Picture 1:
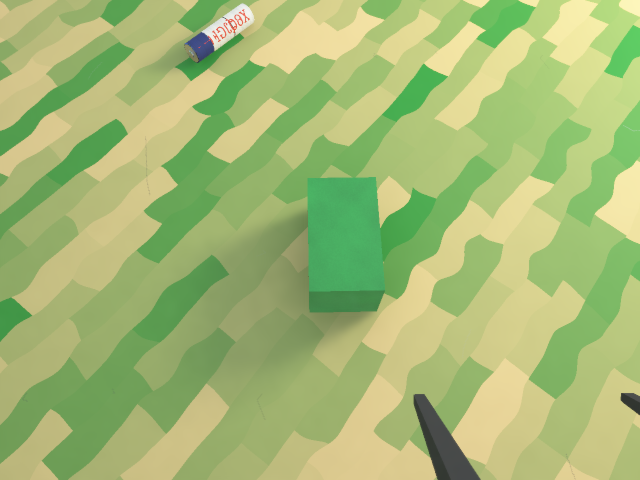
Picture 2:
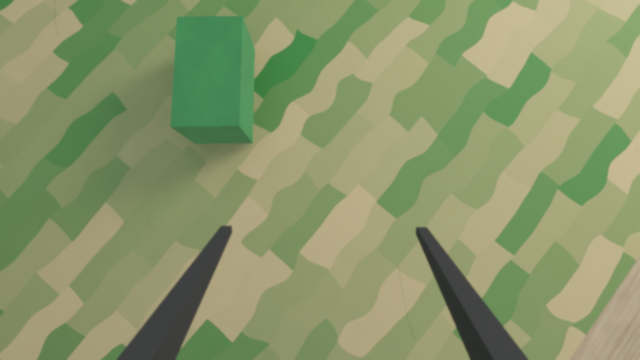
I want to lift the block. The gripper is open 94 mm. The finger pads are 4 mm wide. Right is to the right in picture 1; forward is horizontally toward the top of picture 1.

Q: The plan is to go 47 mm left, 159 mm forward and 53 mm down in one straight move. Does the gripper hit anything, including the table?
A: Yes.
